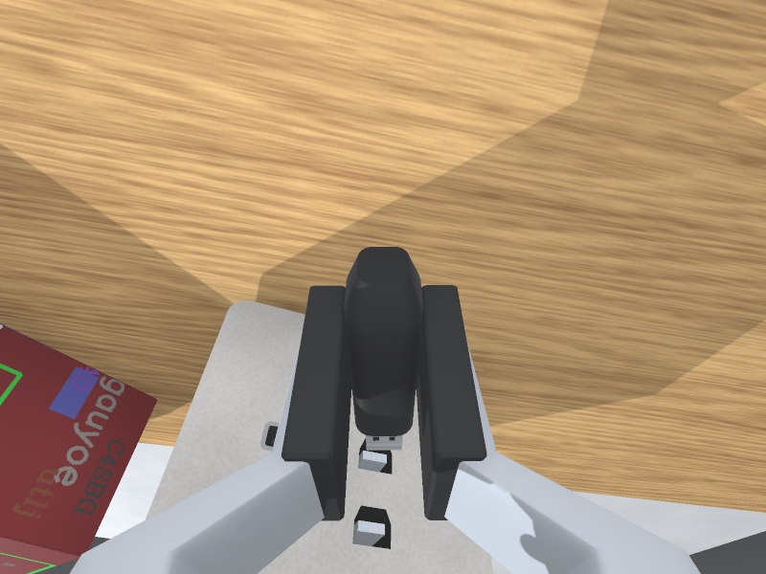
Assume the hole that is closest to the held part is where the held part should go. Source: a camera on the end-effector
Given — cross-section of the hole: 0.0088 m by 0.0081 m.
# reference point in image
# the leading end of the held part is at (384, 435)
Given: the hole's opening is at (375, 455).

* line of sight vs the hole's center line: 30.2°

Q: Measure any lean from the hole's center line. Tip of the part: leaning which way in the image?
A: Right

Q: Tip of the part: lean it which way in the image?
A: Left

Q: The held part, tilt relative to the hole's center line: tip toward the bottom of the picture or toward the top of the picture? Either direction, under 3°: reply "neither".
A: neither
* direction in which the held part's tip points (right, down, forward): [0.00, 0.71, 0.70]
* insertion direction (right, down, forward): [-0.33, 0.66, 0.67]
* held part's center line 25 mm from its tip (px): (383, 373)
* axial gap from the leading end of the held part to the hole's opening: 11.1 mm
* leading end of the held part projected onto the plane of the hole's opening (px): (369, 455)
